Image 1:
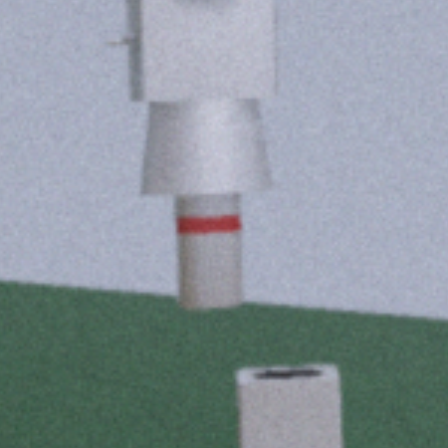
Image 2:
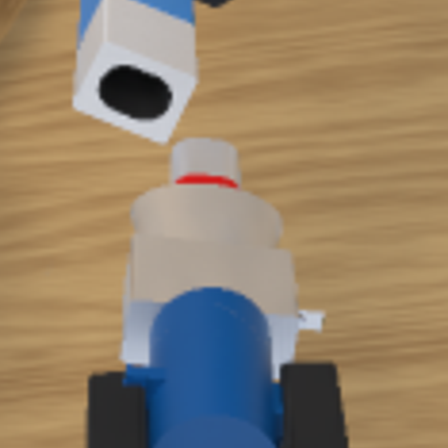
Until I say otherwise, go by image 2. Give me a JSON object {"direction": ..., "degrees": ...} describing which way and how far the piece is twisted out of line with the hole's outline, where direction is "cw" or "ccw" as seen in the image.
{"direction": "ccw", "degrees": 17}
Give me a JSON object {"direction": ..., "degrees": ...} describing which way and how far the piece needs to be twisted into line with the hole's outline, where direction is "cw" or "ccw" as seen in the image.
{"direction": "cw", "degrees": 17}
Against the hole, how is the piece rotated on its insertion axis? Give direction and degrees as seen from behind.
Anticlockwise 17°
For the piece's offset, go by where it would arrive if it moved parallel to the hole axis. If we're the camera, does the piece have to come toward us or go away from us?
toward us
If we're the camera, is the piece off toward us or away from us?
away from us
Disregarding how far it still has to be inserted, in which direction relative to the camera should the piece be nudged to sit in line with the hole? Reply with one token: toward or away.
toward
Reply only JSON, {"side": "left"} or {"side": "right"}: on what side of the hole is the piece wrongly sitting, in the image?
{"side": "right"}
